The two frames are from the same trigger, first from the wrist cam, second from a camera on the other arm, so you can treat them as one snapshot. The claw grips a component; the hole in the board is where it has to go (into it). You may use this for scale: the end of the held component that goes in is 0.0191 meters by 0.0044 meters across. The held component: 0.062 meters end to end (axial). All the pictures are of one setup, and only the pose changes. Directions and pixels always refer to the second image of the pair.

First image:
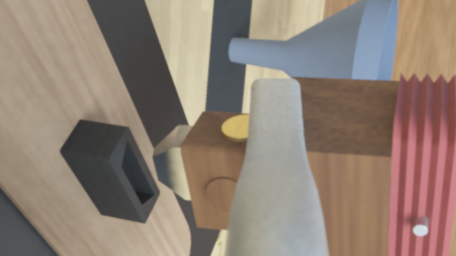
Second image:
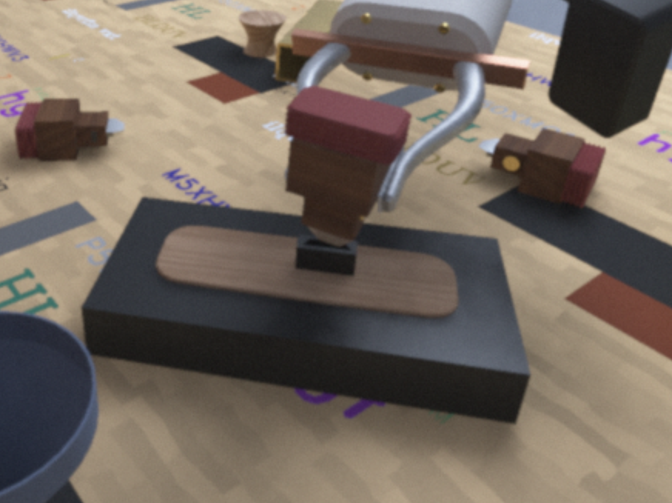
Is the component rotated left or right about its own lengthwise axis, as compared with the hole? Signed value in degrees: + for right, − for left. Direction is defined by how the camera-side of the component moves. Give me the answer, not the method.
-17

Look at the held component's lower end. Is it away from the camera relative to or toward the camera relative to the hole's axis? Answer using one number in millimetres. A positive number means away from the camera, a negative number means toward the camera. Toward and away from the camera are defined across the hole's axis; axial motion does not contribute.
-3

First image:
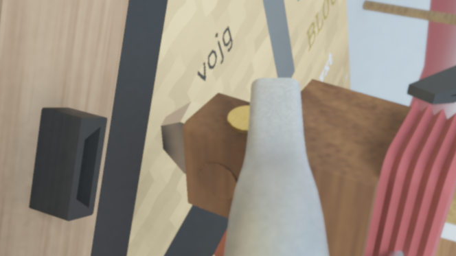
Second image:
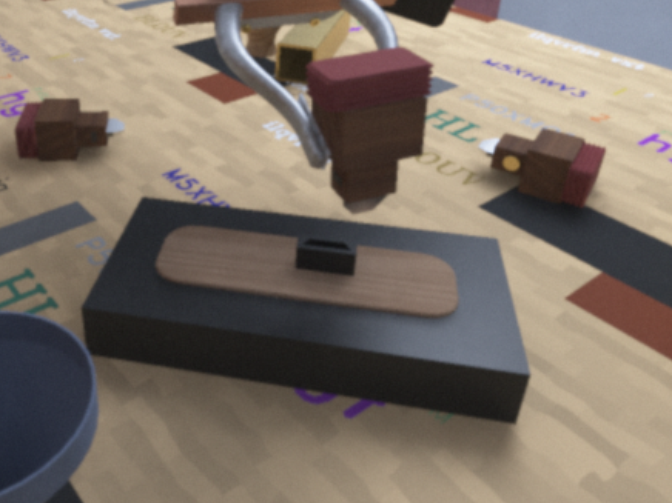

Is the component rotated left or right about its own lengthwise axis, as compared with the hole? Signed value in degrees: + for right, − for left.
29

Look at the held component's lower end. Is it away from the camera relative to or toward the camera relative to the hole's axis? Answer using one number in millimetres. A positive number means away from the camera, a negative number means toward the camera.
0

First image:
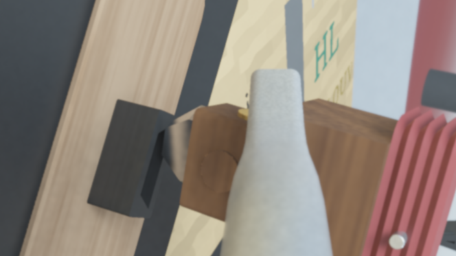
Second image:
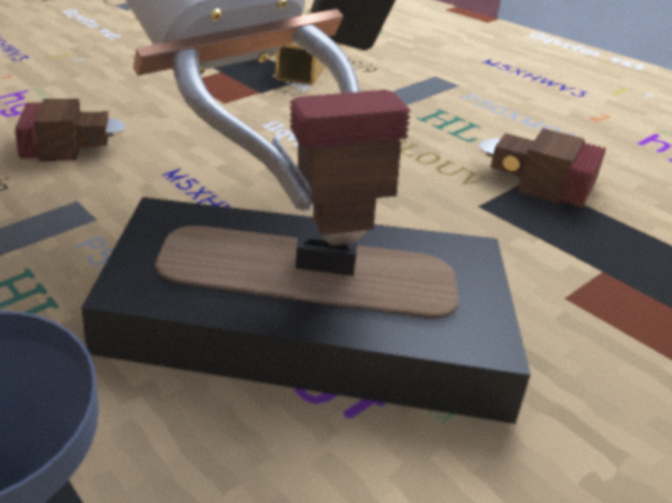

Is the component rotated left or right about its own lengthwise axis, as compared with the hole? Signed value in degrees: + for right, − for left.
19

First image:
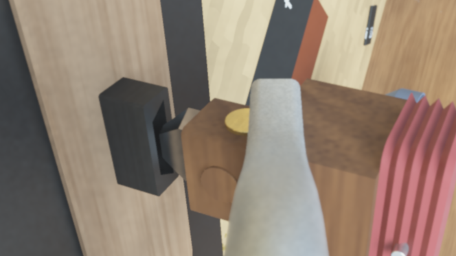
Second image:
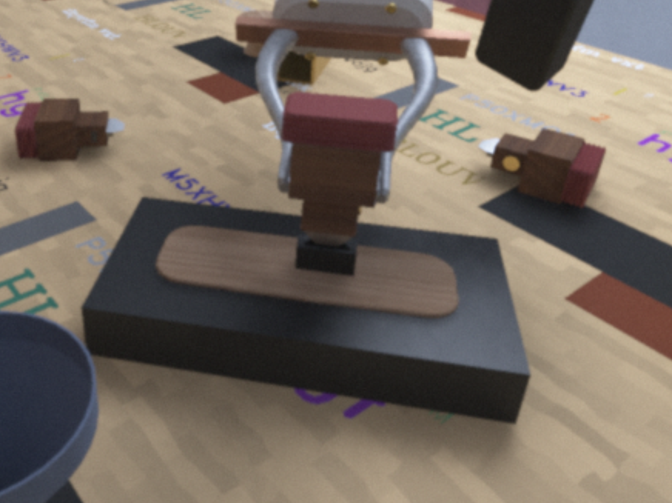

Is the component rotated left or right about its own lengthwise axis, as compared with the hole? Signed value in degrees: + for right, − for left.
0

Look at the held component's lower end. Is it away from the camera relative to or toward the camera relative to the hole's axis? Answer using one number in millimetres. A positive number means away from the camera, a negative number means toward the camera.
0

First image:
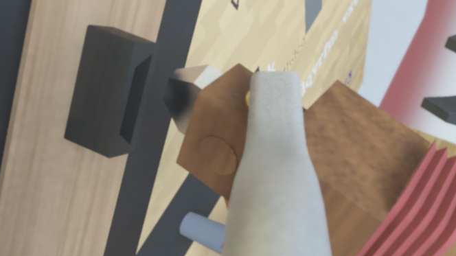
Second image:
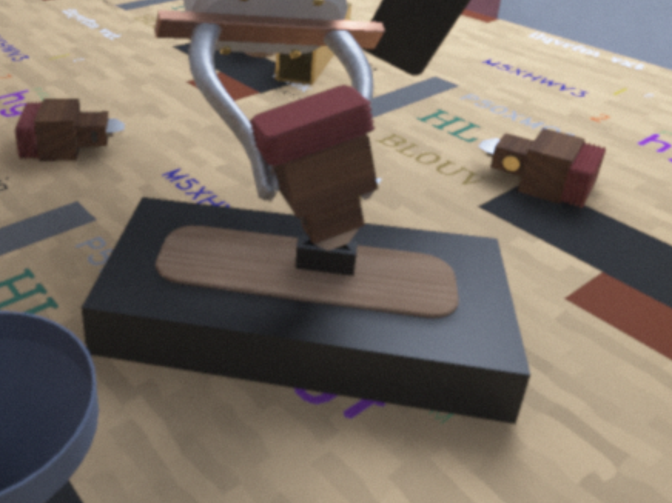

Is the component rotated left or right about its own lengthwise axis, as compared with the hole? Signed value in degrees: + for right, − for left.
25

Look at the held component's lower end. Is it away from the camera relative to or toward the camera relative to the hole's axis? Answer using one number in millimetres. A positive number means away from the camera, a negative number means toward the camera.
-5

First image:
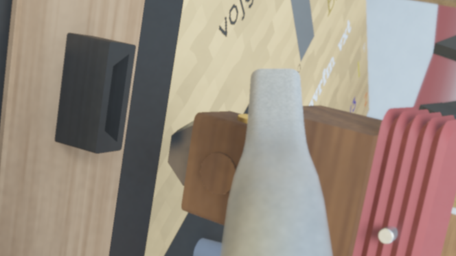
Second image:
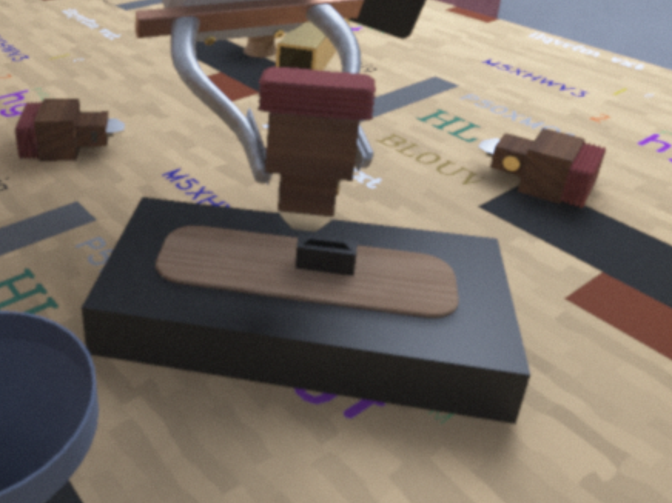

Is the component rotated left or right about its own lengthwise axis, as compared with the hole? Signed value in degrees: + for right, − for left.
1

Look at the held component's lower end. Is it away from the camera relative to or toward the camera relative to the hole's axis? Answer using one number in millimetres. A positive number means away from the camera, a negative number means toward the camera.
-7
